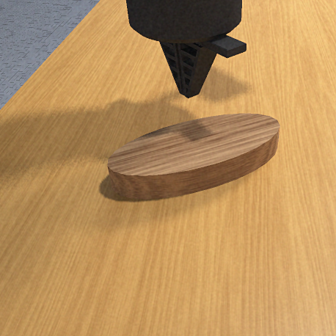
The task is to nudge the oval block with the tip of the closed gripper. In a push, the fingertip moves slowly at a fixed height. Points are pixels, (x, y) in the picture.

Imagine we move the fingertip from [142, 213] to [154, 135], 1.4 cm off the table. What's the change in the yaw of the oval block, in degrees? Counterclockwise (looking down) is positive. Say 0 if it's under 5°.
-44
